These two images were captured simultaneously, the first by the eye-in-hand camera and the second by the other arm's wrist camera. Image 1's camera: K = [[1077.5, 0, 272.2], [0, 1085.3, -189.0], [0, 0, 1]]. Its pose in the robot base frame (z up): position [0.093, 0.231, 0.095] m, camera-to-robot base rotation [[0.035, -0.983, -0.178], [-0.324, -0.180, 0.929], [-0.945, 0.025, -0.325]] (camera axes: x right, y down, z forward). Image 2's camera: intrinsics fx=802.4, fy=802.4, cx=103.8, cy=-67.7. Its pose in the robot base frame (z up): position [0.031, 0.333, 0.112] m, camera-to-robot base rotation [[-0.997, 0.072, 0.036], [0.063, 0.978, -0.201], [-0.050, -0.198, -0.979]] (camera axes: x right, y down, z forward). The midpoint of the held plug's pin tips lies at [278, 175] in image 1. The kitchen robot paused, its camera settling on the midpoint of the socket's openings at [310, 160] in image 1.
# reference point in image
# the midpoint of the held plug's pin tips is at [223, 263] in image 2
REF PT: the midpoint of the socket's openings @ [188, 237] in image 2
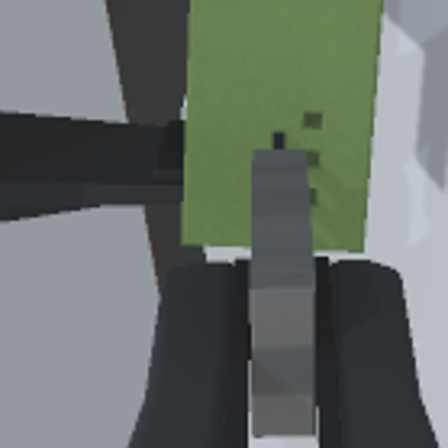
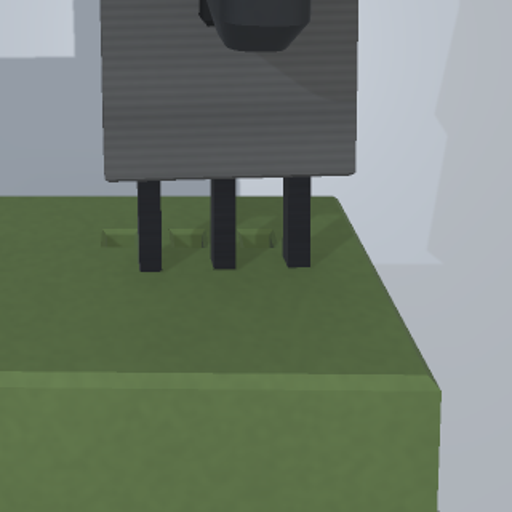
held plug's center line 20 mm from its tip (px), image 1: [281, 283]
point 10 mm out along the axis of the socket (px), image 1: [313, 209]
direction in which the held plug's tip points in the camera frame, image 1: [-0.01, -0.23, 0.97]
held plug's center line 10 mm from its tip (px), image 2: [222, 124]
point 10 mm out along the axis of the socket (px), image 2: [187, 108]
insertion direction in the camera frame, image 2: [0.02, 0.99, 0.13]
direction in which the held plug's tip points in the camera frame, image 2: [0.02, 0.99, 0.12]
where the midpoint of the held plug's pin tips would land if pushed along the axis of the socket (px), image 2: [223, 265]
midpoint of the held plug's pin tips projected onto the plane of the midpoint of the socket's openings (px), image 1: [278, 174]

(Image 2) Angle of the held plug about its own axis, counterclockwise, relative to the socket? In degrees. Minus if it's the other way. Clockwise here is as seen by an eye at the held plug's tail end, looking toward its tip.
3

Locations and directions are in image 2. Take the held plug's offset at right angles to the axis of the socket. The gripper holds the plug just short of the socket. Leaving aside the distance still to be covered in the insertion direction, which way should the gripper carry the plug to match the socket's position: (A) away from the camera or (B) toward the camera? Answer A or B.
A
